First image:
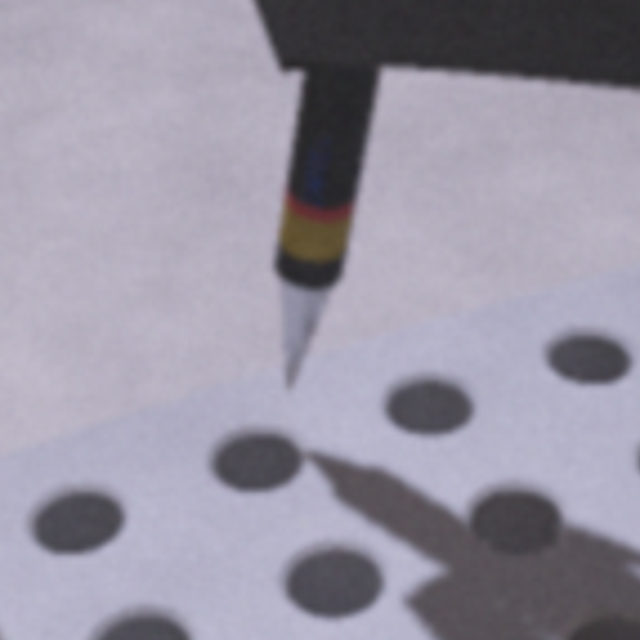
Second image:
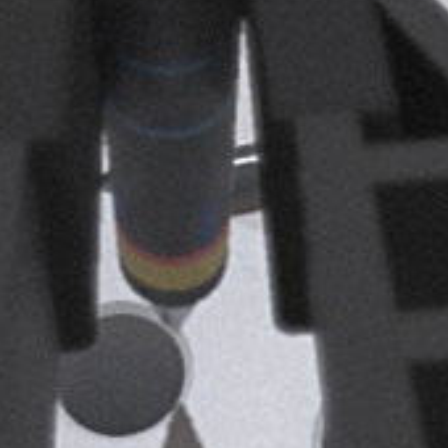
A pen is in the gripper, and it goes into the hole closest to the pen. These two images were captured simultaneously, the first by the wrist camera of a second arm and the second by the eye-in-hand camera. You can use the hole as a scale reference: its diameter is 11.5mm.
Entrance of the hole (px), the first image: (257, 457)
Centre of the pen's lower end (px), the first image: (289, 389)
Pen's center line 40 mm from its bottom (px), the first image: (333, 122)
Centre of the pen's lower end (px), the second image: (174, 328)
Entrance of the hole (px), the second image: (118, 369)
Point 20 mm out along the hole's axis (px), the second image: (90, 260)
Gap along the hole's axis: 8.0 mm
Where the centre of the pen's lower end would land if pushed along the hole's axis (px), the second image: (182, 370)
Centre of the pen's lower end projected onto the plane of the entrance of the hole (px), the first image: (292, 437)

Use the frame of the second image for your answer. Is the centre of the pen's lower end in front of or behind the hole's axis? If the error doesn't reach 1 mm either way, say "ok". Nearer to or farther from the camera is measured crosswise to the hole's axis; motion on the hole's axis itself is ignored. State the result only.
In front

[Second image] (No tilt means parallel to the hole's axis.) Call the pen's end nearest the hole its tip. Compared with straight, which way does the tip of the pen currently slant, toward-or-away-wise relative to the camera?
Away from the camera

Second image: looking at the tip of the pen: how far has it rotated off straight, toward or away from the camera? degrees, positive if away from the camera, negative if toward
+11°

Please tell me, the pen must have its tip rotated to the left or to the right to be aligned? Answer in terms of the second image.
To the right.

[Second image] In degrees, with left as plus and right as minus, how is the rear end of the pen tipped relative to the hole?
-2°
